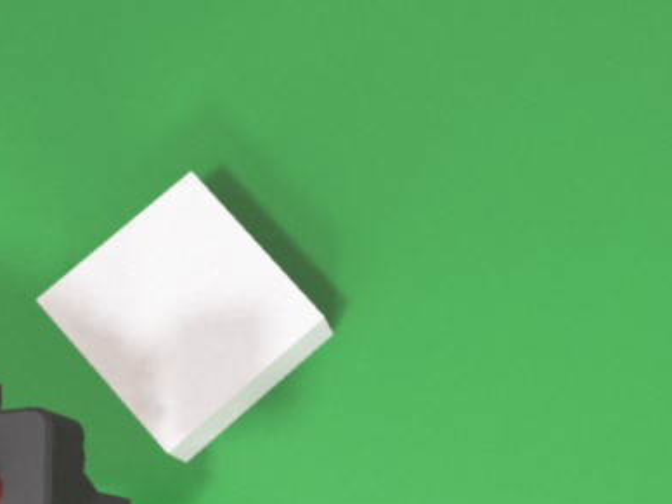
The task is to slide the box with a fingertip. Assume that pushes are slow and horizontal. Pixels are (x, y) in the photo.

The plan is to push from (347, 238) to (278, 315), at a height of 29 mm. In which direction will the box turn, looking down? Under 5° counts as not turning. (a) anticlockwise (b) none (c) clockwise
c
